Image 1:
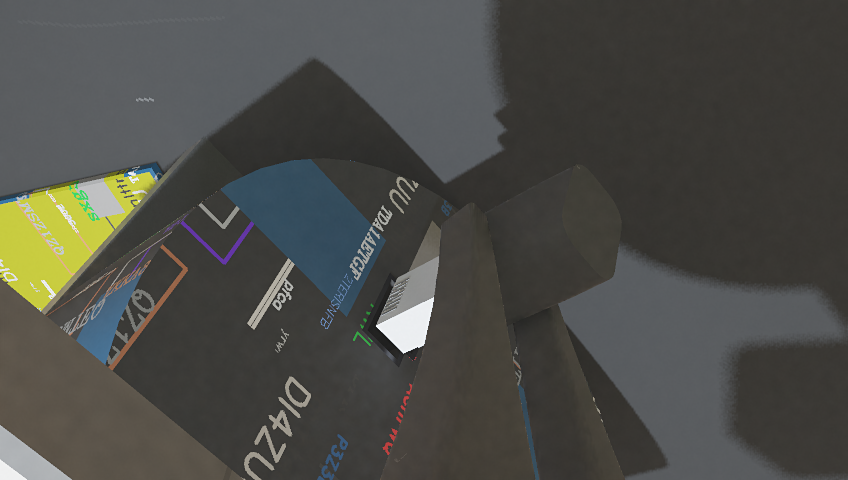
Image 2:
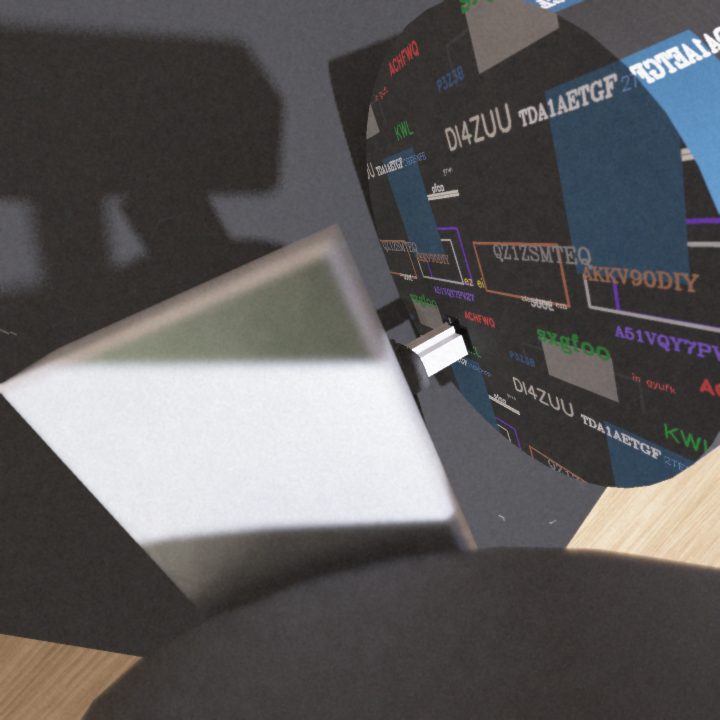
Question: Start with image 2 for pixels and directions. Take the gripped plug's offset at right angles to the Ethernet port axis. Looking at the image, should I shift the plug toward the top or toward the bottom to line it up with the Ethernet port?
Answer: Shift it toward the top of the image.
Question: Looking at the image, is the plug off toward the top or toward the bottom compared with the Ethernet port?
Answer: It's off toward the bottom of the image.
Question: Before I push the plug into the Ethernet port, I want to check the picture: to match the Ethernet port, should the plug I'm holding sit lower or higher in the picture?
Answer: higher
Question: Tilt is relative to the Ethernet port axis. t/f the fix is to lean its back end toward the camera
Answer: true
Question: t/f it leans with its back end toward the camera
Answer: false
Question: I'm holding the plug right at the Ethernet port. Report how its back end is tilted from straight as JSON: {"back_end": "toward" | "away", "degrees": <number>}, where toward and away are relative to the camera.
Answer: {"back_end": "away", "degrees": 2}
